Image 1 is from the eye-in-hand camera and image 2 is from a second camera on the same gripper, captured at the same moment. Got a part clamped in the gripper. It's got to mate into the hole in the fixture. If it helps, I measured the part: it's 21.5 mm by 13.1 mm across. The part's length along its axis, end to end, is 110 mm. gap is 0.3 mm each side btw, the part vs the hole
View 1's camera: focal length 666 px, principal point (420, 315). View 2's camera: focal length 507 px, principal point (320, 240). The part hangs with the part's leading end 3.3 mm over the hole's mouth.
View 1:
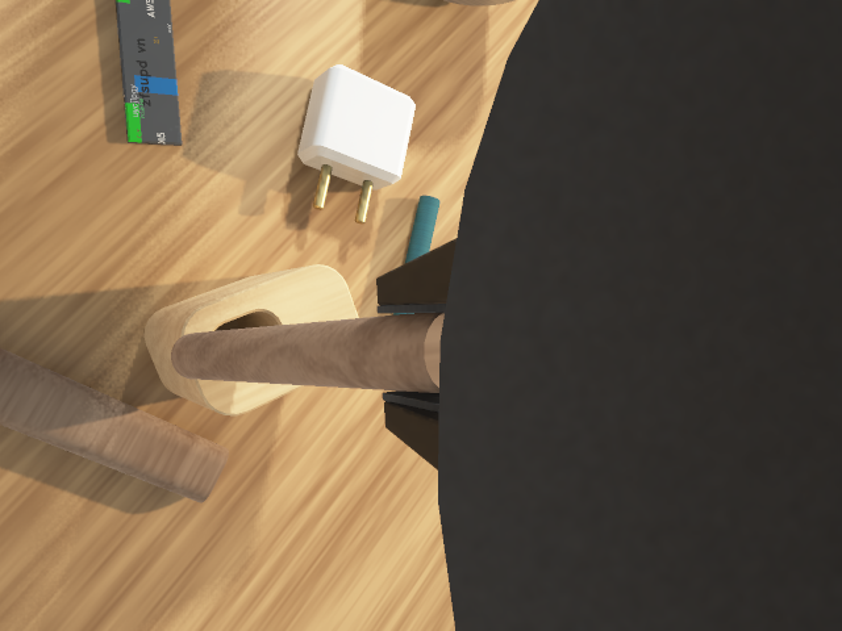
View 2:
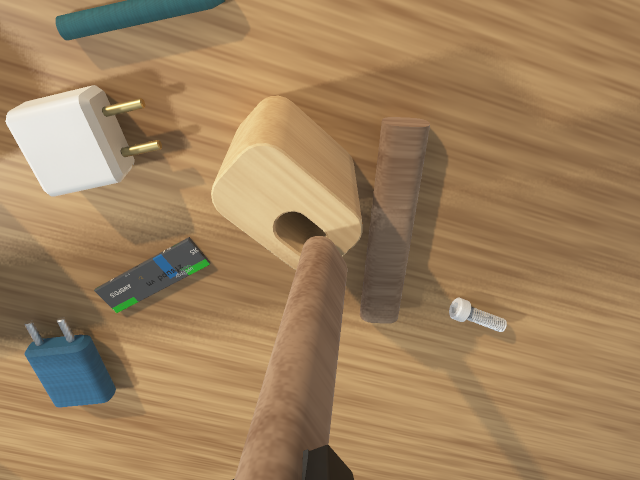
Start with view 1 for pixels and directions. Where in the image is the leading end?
(208, 354)
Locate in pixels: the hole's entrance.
(246, 339)
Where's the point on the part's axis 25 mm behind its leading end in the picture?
(246, 353)
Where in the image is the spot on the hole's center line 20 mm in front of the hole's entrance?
(269, 340)
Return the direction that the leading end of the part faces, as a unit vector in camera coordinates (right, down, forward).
[-0.63, 0.05, 0.77]
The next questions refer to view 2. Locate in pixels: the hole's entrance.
(301, 235)
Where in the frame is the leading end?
(325, 260)
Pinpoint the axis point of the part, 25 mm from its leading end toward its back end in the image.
(318, 294)
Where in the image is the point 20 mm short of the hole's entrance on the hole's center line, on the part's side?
(299, 264)
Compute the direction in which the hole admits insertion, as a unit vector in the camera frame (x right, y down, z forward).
[0.00, -0.52, 0.86]
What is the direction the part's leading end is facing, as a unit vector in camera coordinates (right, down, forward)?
[0.10, -0.43, 0.90]
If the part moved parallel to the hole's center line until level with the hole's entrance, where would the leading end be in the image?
(325, 255)
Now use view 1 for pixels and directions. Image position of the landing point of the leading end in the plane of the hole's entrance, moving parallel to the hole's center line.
(205, 354)
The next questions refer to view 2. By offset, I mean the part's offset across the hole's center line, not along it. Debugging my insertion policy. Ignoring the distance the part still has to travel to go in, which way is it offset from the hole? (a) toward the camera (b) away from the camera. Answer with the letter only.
b
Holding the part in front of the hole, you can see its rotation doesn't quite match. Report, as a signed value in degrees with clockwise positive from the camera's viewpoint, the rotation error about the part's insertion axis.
+17 degrees
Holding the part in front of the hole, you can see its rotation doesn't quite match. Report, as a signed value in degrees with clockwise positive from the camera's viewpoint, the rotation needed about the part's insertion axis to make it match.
-17 degrees
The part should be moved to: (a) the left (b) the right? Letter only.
a
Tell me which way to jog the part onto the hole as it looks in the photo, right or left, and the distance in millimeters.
Left, 9.2 millimeters
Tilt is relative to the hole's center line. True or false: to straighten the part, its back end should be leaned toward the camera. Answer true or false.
false
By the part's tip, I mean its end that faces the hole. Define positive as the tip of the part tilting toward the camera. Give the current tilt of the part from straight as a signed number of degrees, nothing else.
-5
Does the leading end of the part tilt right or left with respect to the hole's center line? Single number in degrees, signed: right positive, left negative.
+6
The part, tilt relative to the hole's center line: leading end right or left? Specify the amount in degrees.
6 deg right
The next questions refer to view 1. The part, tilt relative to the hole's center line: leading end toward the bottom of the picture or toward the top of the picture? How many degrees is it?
4 deg down
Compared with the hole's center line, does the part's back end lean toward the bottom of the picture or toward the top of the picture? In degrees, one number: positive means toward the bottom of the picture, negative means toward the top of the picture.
-4
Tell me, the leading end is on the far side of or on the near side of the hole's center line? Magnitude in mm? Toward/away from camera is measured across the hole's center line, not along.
11.4 mm to the near side
